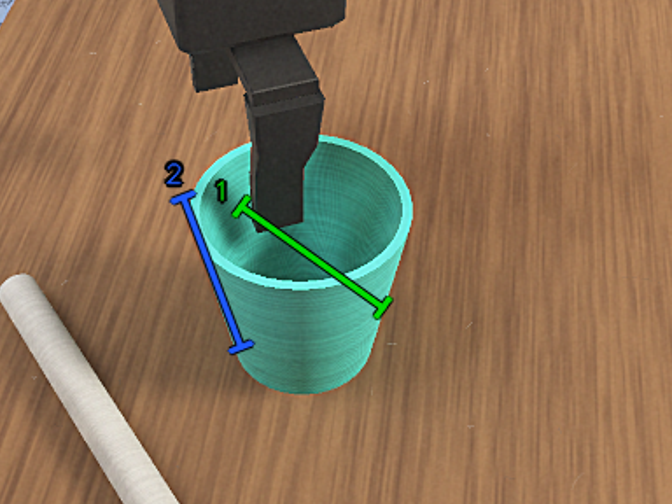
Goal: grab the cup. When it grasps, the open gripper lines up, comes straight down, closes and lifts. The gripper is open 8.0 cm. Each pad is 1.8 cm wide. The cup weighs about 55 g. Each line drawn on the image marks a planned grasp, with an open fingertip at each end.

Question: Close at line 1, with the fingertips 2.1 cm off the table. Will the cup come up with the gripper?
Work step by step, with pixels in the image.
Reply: Open fingertips: (241, 206) and (382, 307)
Way in: a finger hits the cup at (408, 199).
Answer: No.
